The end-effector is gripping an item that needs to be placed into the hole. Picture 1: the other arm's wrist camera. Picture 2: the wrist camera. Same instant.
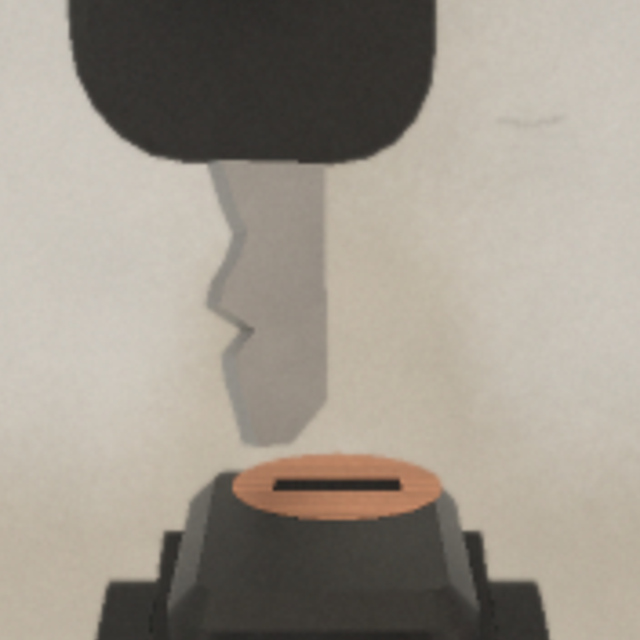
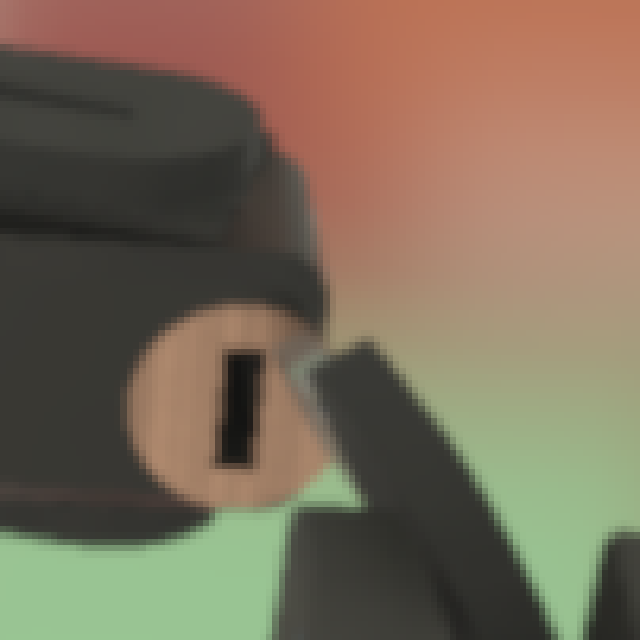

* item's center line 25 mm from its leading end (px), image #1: (260, 74)
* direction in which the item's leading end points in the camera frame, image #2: [-0.23, -0.50, 0.84]
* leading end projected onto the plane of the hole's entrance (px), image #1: (267, 472)
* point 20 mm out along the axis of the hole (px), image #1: (338, 189)
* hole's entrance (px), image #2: (239, 409)
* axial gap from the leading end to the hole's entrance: 2.0 mm

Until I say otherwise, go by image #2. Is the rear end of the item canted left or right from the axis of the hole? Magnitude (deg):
right, 13.1°

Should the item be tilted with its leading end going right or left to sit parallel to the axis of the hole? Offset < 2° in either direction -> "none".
right
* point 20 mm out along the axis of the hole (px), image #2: (253, 555)
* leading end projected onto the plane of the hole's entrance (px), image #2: (292, 342)

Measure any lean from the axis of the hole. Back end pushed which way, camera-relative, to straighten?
Toward the camera.

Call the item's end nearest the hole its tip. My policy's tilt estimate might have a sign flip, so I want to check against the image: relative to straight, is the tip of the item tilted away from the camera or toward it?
The tip is tilted toward the camera.
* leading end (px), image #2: (294, 355)
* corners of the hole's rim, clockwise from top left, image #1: (274, 479), (400, 479), (401, 491), (273, 491)
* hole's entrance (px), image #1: (337, 485)
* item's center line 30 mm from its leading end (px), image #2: (453, 577)

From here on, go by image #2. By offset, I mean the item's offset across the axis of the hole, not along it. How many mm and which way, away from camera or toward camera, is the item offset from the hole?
4.2 mm toward the camera.

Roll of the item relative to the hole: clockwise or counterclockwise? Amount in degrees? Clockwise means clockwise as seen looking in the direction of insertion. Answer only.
counterclockwise, 28.2°
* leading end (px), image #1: (266, 445)
